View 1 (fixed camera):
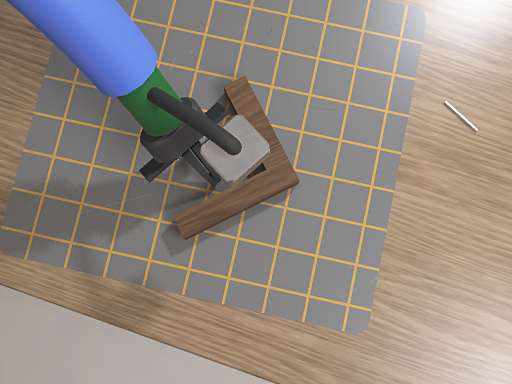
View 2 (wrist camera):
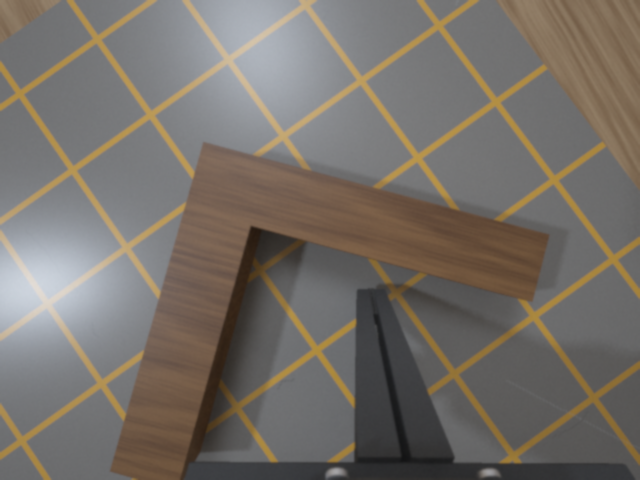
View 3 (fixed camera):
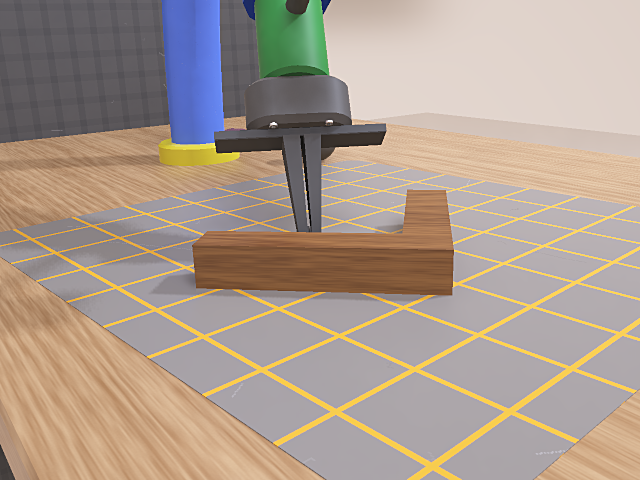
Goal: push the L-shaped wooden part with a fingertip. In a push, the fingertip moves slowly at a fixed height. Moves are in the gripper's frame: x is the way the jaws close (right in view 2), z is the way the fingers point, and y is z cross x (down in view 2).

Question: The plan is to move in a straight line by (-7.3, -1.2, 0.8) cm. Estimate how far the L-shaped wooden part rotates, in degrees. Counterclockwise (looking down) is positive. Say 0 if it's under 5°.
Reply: 0

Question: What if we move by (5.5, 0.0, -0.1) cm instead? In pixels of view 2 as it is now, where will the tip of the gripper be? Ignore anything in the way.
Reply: (500, 294)

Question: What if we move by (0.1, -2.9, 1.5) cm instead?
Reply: (373, 216)
